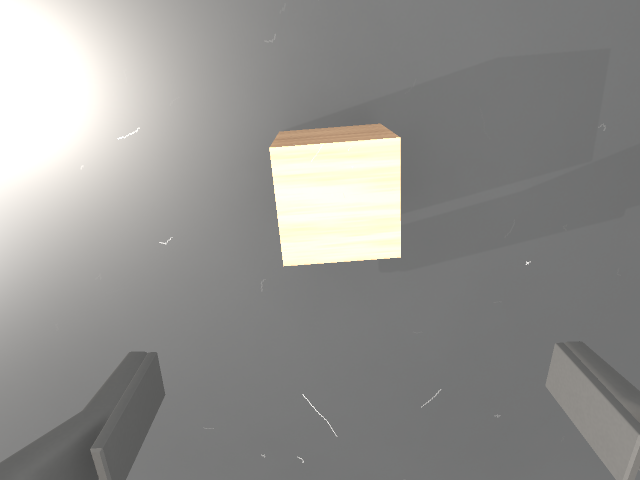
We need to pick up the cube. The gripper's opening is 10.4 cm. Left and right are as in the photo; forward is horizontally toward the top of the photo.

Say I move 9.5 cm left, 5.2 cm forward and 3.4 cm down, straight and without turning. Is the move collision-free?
No

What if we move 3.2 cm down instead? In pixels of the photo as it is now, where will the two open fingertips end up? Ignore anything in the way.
[194, 309] and [498, 303]
